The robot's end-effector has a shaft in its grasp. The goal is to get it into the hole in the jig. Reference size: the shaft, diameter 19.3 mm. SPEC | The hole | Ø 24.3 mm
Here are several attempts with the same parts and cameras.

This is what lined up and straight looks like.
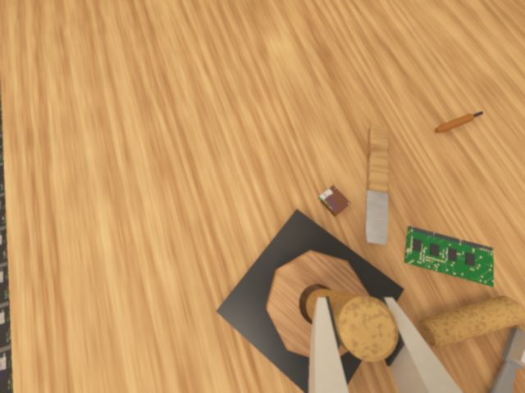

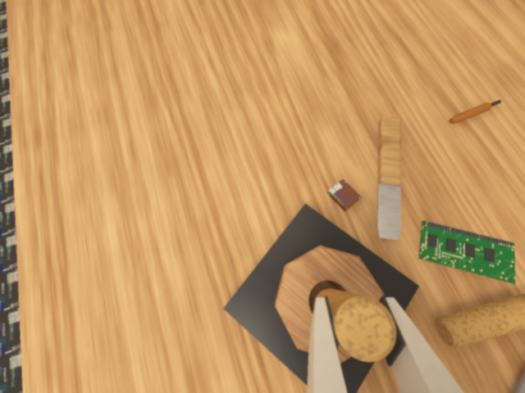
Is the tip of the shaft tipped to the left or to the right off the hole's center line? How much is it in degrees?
Right, 3°

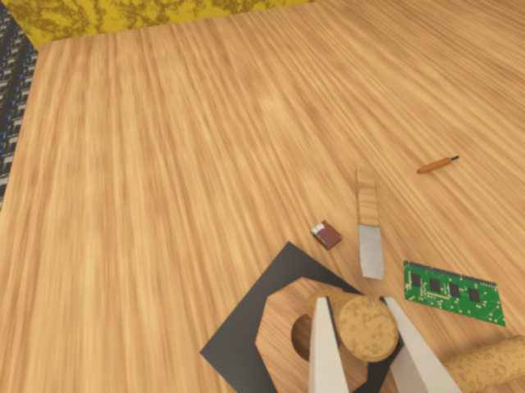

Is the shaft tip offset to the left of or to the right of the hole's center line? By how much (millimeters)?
Right, 6.6 mm

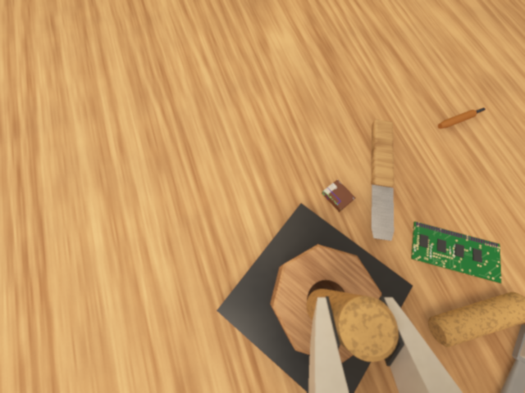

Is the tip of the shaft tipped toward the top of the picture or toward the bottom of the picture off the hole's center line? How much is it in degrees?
Up, 1°

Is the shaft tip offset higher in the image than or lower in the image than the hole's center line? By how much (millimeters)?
Lower, 3.4 mm

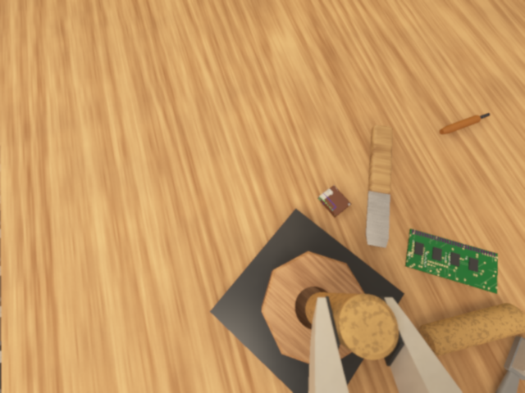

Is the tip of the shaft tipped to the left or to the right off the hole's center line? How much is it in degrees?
Left, 1°

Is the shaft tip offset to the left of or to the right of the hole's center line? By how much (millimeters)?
Right, 2.6 mm
